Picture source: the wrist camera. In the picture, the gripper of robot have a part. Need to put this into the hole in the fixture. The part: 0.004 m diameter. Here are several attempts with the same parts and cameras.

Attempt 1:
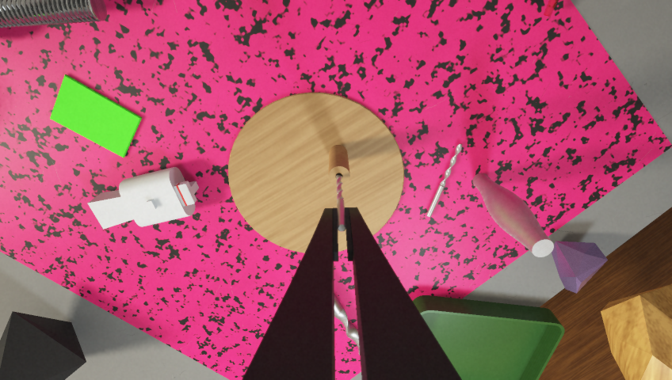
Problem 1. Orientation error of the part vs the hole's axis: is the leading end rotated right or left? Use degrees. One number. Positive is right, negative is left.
0
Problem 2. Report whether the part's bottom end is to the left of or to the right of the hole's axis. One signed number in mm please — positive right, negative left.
0.0
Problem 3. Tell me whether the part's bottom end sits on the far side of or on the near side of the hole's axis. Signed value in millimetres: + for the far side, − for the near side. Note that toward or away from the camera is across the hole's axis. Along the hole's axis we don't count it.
0.0
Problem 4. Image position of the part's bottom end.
[339, 176]
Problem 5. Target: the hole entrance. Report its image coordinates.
[339, 176]

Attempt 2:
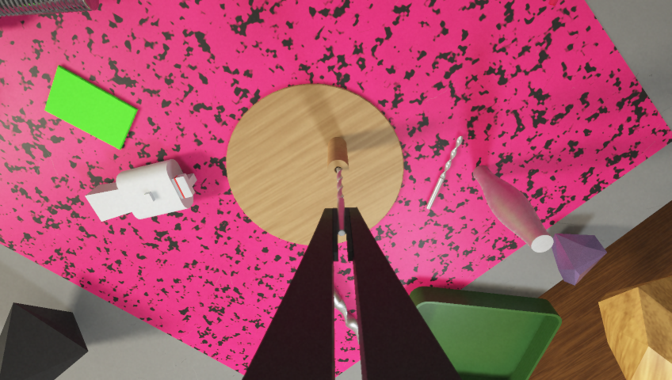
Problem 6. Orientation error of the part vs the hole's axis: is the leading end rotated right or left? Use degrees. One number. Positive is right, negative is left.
0
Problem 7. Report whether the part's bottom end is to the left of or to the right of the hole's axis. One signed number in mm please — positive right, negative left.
1.0
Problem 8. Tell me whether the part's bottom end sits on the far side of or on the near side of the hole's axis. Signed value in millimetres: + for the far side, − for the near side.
-0.7
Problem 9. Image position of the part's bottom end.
[339, 168]
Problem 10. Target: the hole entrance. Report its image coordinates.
[338, 169]

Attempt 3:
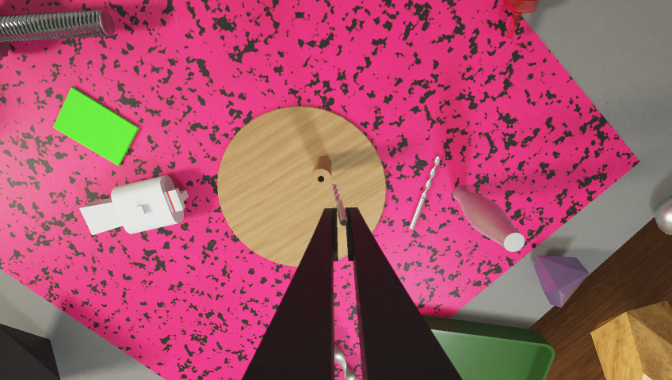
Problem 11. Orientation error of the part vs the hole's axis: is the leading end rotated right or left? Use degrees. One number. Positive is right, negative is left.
-4
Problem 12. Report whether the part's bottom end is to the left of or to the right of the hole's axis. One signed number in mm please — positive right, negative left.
8.8
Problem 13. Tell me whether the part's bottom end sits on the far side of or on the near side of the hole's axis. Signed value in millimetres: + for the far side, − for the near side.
0.9
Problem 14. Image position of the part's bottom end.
[334, 185]
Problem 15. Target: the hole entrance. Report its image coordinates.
[321, 179]

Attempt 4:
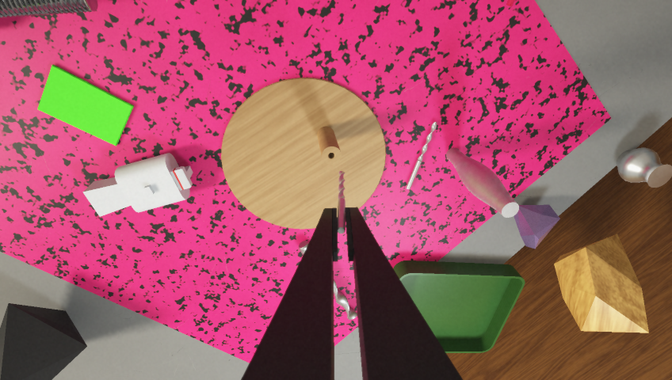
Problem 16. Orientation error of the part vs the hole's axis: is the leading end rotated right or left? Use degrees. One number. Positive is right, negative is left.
8
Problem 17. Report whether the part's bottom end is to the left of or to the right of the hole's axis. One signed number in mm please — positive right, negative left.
3.4
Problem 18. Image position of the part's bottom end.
[342, 172]
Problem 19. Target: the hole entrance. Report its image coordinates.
[331, 155]

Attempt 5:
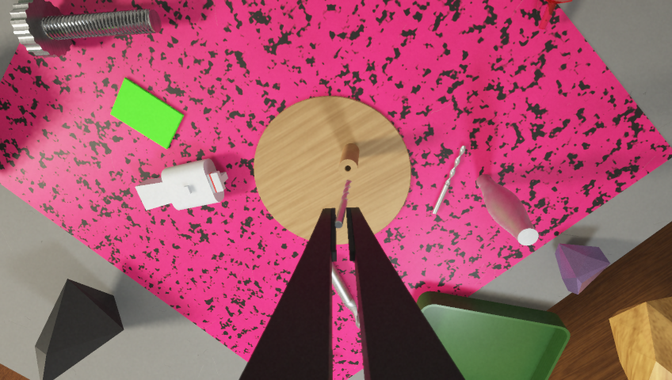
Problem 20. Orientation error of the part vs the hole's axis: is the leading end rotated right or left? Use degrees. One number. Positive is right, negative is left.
2
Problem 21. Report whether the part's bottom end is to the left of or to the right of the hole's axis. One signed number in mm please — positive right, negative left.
2.1
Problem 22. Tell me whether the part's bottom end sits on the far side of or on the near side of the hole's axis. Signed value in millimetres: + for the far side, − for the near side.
-2.2
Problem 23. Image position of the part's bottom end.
[349, 181]
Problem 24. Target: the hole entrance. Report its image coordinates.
[347, 168]

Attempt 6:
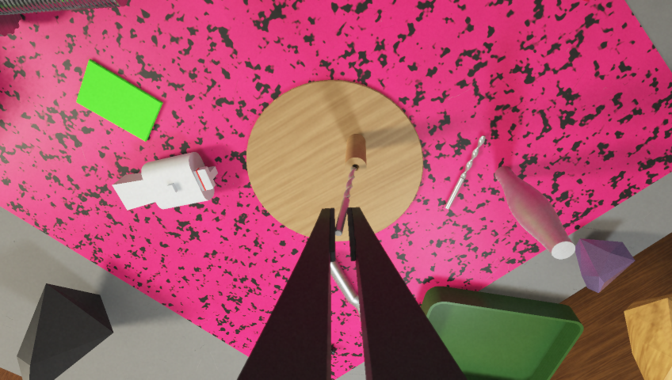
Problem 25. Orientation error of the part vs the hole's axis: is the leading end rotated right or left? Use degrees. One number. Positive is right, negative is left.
6
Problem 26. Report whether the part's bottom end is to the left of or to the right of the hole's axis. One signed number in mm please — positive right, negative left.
-1.1
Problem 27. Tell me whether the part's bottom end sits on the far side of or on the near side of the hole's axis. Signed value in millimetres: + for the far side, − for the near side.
-0.1
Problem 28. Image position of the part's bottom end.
[353, 168]
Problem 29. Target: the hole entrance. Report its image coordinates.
[355, 167]

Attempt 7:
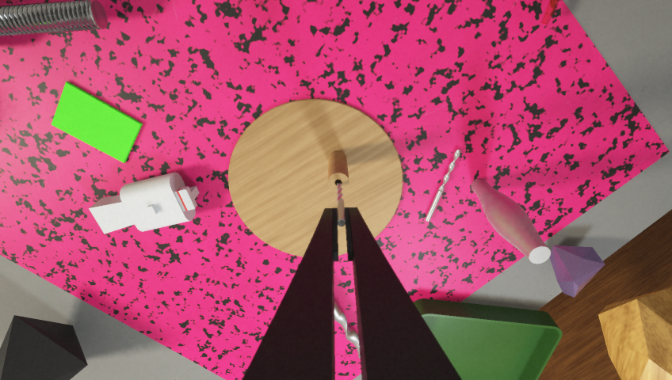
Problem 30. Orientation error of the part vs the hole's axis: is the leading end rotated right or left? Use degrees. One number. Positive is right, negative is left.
0
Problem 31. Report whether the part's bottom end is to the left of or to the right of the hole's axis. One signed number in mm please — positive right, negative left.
0.7
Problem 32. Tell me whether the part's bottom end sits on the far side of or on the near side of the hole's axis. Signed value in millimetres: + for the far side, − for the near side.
1.1
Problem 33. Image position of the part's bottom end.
[339, 184]
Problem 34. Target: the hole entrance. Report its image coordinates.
[338, 182]

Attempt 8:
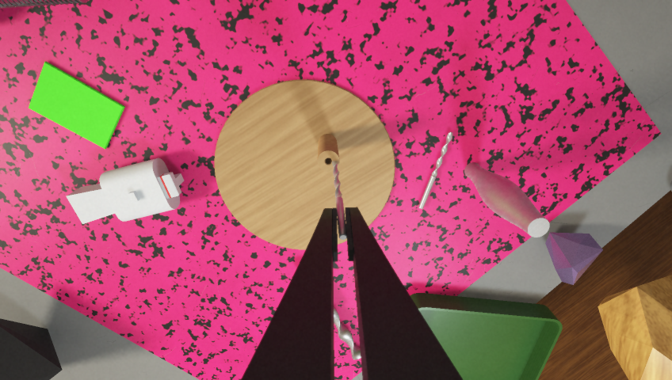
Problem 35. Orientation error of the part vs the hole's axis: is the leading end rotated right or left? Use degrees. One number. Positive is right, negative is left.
0
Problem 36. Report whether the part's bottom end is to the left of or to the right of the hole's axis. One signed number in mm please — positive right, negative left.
4.0
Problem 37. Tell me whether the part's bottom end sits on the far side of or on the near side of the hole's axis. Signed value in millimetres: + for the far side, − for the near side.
0.7
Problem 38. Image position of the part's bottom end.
[335, 162]
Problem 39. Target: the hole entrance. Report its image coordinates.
[328, 161]
